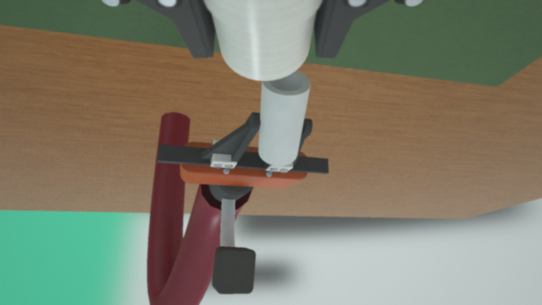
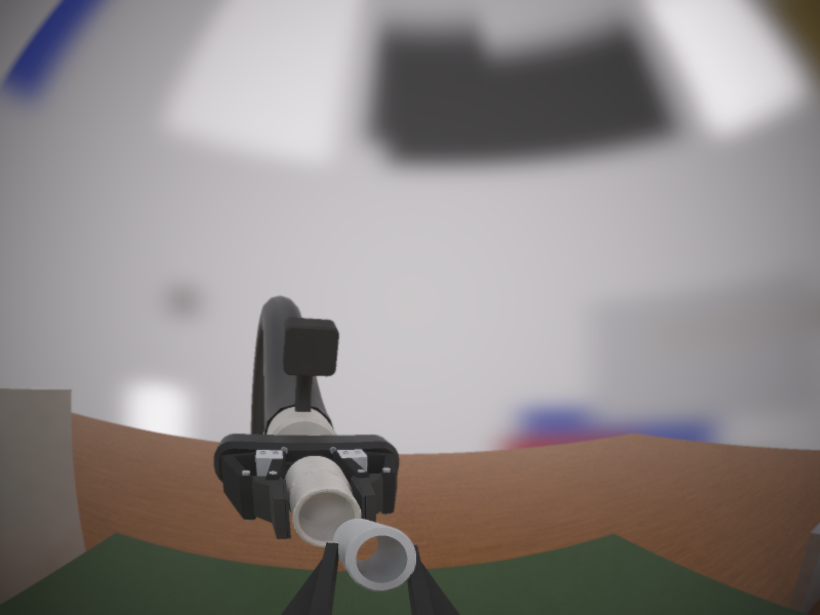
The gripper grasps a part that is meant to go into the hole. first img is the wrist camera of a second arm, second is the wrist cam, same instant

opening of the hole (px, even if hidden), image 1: [264, 43]
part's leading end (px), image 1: [286, 81]
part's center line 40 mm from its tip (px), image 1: [278, 143]
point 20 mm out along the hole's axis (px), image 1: [265, 73]
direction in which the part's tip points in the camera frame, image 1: [0.07, -0.69, -0.72]
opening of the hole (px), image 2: [327, 519]
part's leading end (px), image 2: [359, 543]
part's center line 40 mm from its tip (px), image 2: [377, 556]
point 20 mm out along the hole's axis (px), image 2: [334, 538]
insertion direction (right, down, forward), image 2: [-0.36, 0.11, 0.93]
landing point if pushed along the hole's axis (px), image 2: [346, 518]
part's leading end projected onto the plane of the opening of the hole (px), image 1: [289, 43]
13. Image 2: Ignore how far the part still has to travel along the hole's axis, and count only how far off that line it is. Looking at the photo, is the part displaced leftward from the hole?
No
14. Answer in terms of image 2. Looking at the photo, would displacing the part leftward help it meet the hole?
Yes
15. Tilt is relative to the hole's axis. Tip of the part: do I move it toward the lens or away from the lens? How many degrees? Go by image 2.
Toward the lens, 24°
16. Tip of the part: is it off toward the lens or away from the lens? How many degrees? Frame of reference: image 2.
Away from the lens, 24°
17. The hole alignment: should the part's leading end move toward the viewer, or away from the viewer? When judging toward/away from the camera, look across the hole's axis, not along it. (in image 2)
toward
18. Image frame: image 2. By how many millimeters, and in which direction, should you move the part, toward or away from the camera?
2.9 mm toward the camera
